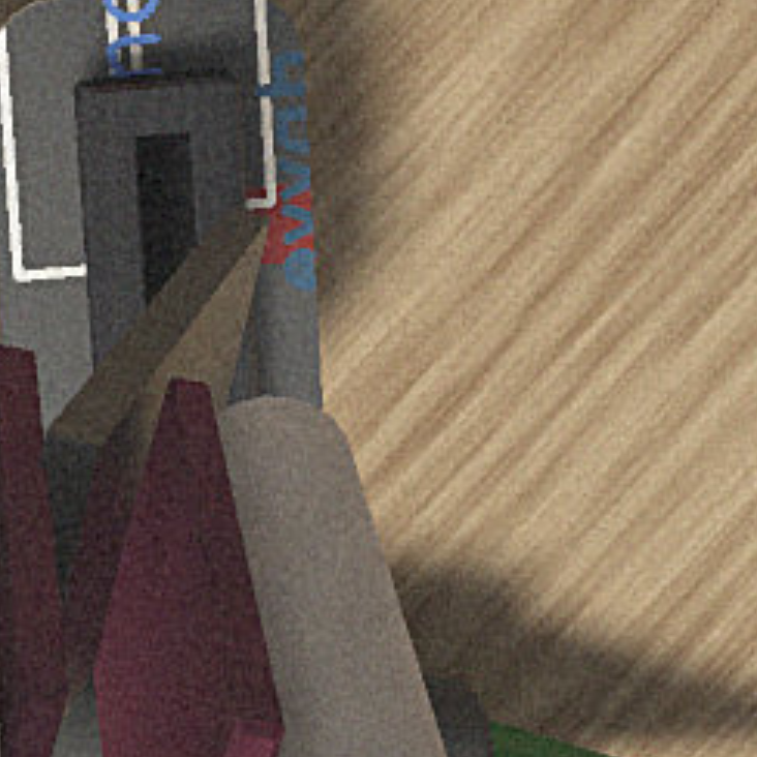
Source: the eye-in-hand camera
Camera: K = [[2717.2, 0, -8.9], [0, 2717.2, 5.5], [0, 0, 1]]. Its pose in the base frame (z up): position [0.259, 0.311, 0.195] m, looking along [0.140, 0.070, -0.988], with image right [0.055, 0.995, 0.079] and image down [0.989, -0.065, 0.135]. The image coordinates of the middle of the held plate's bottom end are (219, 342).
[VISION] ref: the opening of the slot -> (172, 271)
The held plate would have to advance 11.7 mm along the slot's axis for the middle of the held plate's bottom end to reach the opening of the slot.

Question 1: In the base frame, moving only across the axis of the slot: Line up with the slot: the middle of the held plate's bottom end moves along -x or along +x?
-x
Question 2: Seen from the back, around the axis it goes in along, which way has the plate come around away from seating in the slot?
Clockwise
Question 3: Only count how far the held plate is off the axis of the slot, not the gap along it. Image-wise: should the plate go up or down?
Up
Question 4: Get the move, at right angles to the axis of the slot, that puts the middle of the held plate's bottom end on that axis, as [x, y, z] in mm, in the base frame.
[-2.0, -1.3, 0.0]
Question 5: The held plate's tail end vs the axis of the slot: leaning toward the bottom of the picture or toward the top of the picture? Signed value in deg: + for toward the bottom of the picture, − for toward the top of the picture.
2
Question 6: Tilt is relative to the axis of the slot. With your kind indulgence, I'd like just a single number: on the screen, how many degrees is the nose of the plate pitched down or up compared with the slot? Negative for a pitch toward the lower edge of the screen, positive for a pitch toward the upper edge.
+2°
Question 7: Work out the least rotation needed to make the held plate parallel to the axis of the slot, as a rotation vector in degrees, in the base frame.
[-21, -1, 0]
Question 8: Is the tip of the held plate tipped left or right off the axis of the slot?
right
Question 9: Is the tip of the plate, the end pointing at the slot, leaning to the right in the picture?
Yes
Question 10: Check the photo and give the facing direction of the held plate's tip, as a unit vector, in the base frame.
[-0.01, 0.35, -0.94]
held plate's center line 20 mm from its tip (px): (151, 440)
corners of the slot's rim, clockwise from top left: (136, 137), (190, 133), (207, 403), (153, 408)
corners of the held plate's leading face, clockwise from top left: (229, 205), (271, 216), (209, 477), (169, 464)
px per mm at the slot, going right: 14.5
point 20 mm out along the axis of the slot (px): (219, 347)
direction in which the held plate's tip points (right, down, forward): [0.27, -0.16, 0.95]
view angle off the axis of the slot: 16 degrees
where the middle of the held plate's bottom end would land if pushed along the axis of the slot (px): (191, 298)
